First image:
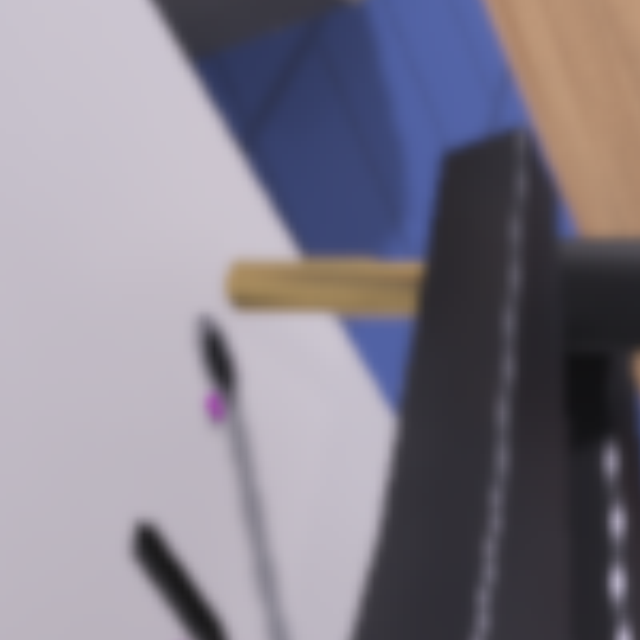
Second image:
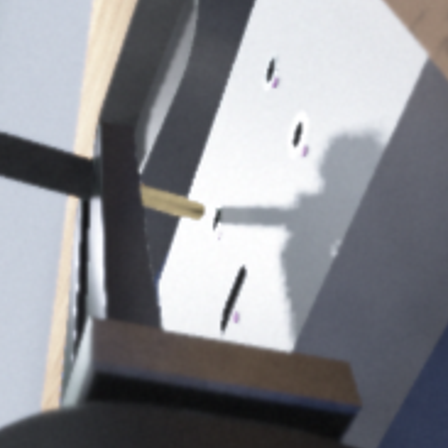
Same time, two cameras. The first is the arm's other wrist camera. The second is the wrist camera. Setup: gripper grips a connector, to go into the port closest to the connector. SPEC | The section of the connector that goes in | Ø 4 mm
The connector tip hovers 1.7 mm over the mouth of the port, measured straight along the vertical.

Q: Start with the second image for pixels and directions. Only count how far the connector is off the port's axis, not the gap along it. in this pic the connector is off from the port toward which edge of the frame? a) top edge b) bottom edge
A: a

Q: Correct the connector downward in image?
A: Yes

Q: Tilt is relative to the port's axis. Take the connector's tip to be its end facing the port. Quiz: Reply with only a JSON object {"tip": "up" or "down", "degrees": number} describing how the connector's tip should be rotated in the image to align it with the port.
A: {"tip": "up", "degrees": 4}

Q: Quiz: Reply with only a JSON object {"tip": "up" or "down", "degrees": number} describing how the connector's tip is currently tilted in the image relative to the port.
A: {"tip": "down", "degrees": 4}

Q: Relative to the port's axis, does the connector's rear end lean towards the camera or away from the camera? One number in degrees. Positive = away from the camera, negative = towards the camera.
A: -19

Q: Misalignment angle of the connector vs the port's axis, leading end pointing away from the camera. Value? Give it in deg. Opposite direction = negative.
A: 19

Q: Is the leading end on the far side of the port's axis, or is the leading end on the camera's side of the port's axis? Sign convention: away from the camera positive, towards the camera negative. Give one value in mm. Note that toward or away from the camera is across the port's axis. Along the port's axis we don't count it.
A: 6

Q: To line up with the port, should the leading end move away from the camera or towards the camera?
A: towards
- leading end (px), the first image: [231, 284]
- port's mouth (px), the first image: [217, 360]
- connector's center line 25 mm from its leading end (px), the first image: [564, 293]
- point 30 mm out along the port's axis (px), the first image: [608, 232]
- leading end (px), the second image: [201, 212]
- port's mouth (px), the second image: [216, 220]
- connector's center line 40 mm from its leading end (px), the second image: [25, 161]
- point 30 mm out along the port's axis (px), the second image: [67, 192]
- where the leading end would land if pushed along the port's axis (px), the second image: [209, 214]
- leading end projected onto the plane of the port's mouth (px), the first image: [210, 291]

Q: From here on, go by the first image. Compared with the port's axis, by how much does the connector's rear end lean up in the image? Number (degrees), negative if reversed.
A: -19
